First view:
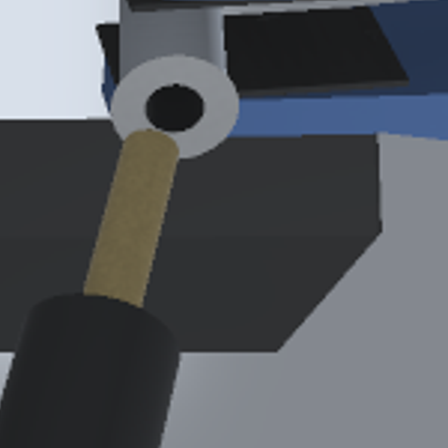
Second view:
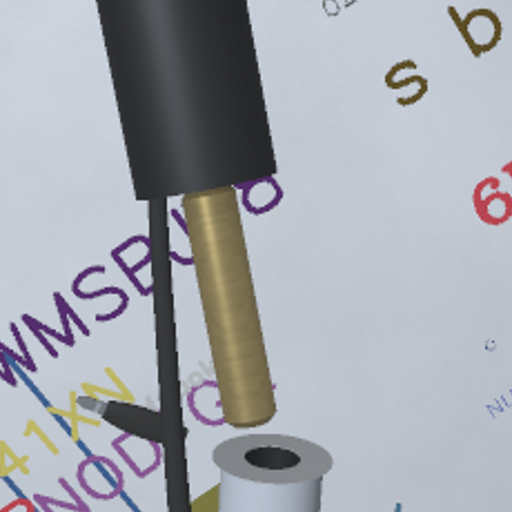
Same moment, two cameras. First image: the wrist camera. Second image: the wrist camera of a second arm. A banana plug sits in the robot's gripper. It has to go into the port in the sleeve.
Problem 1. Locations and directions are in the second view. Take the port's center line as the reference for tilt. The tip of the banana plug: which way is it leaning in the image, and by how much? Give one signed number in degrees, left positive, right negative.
-14°

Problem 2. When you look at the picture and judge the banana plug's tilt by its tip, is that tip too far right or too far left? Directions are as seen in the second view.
The tip is too far right.

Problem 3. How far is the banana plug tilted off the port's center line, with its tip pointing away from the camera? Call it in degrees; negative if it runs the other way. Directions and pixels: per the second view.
-9

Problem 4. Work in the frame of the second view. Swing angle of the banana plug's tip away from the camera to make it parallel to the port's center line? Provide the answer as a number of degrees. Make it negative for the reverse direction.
9

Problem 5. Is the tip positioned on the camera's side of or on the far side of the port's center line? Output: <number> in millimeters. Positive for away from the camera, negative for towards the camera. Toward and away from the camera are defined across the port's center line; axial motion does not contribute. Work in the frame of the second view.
1.2
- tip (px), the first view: [152, 142]
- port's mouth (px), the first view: [174, 108]
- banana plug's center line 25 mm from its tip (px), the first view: [77, 430]
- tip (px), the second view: [252, 423]
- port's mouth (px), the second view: [272, 458]
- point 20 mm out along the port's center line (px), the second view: [288, 196]
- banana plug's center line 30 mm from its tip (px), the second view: [175, 19]
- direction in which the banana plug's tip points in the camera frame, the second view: [0.19, 0.97, 0.18]
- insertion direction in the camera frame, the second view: [-0.04, 0.94, 0.35]
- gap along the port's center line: 2.2 mm
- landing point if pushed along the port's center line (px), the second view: [250, 450]
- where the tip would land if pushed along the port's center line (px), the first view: [152, 124]

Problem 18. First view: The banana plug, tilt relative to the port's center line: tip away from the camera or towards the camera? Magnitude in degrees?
towards, 11 degrees
